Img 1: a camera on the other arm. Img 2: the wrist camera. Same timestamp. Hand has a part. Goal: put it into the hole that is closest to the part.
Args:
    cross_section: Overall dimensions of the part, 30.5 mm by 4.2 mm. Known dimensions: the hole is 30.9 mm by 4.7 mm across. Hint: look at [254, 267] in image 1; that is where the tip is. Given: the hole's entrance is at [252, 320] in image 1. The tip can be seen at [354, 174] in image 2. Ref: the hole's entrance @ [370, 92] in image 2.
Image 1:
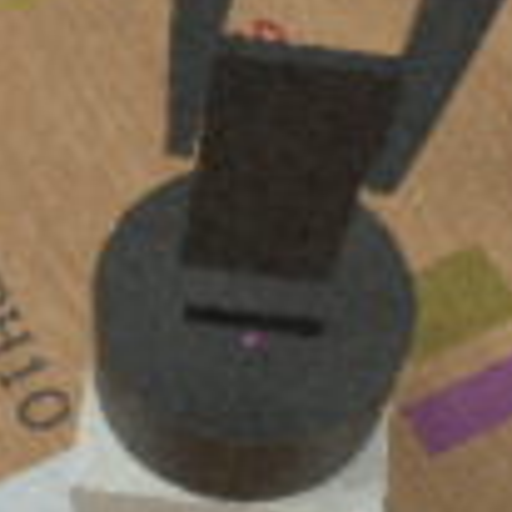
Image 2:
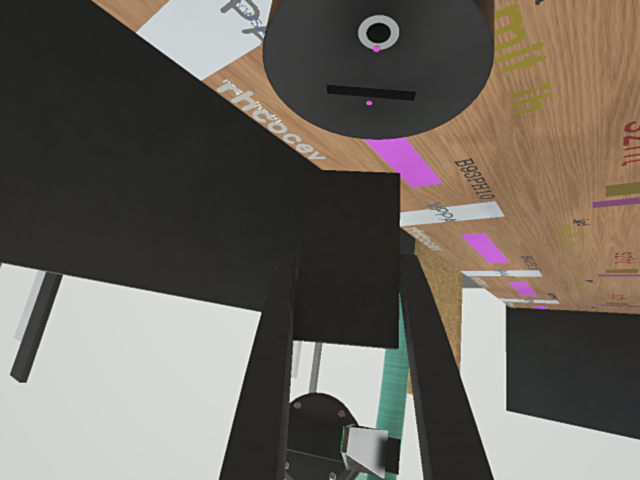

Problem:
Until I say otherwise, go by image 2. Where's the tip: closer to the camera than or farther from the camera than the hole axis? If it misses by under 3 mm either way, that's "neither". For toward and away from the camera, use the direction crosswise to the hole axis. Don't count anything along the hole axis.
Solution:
Farther

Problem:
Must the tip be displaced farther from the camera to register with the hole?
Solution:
No

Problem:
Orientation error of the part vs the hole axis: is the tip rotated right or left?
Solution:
Left

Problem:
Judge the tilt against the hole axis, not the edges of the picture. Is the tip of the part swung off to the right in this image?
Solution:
No.

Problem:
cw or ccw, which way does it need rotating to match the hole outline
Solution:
cw

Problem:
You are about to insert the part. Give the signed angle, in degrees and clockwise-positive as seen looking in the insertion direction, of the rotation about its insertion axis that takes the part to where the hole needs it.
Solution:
+1.8°

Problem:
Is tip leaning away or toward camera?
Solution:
away

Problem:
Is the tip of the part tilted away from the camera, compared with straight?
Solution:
Yes

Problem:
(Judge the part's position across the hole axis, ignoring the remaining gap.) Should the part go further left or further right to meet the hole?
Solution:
right

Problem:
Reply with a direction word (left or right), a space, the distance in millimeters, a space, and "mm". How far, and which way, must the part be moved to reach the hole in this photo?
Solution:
right 2.2 mm
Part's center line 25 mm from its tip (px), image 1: [276, 182]
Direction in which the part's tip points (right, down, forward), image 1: [-0.07, 0.45, 0.89]
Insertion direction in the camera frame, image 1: [-0.01, 0.39, 0.92]
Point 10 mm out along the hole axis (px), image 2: [367, 117]
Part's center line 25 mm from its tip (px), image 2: [350, 242]
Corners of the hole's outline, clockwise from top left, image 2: [326, 84], [416, 91], [413, 100], [326, 93]
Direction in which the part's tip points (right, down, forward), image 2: [0.09, -0.93, 0.35]
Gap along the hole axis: 28.9 mm
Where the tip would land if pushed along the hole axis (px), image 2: [363, 102]
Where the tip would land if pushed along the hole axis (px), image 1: [240, 341]

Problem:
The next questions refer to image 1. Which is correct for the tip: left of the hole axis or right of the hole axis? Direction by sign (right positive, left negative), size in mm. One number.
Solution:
-1.8
